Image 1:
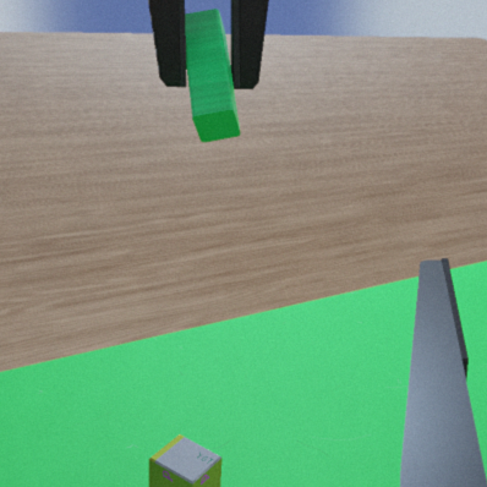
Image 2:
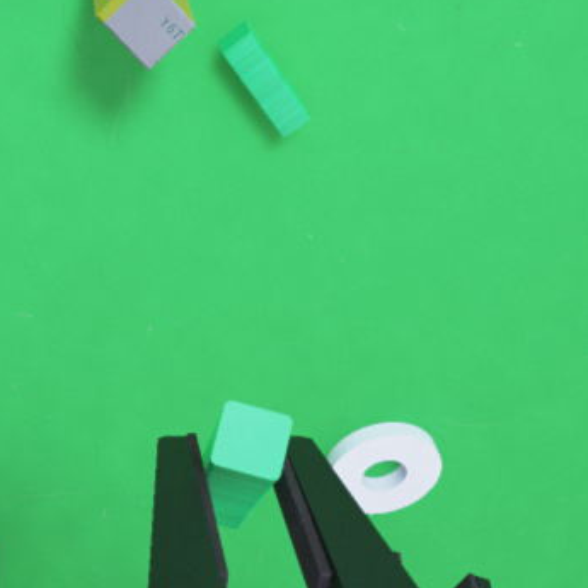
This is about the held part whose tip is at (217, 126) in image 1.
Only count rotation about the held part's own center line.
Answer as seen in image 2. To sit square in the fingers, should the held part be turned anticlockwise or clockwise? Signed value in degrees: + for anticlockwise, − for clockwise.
16
